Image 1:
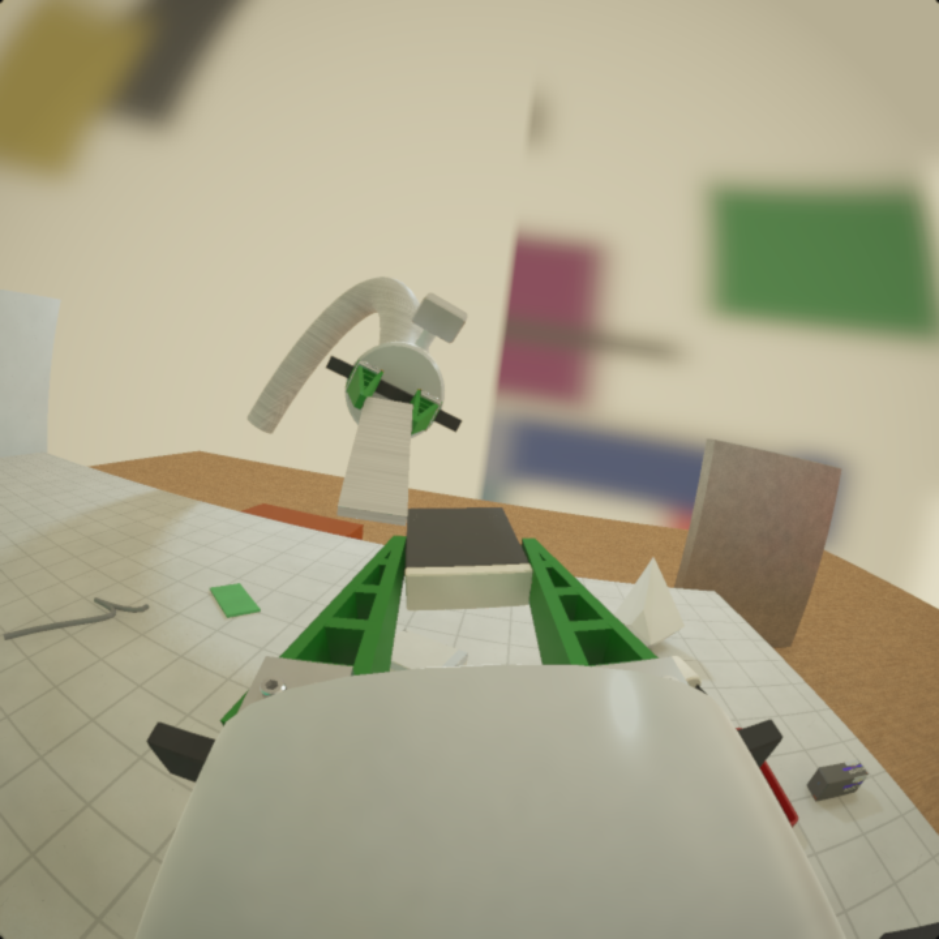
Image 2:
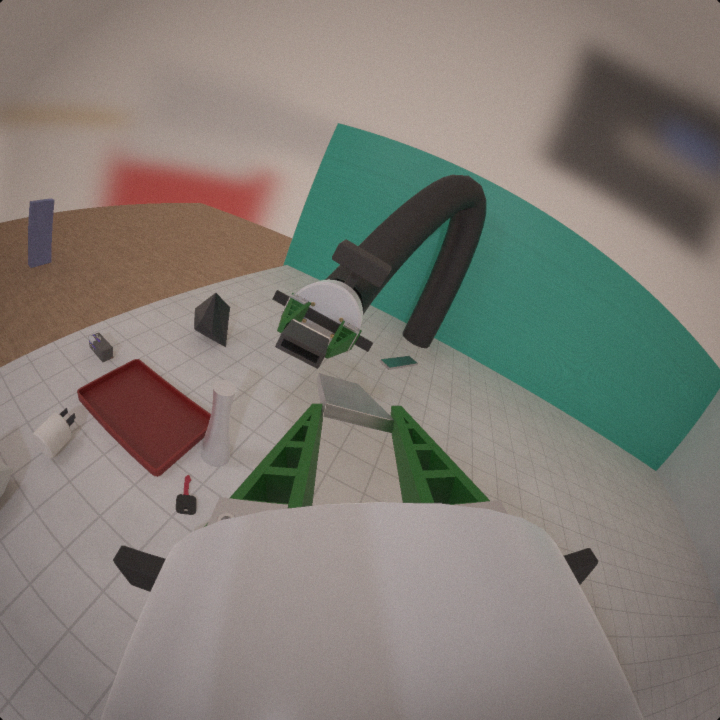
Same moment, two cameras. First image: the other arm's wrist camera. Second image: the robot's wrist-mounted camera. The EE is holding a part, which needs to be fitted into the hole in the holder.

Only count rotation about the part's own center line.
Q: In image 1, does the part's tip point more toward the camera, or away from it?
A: toward

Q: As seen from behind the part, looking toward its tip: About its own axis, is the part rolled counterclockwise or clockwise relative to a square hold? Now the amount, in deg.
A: 15 degrees clockwise
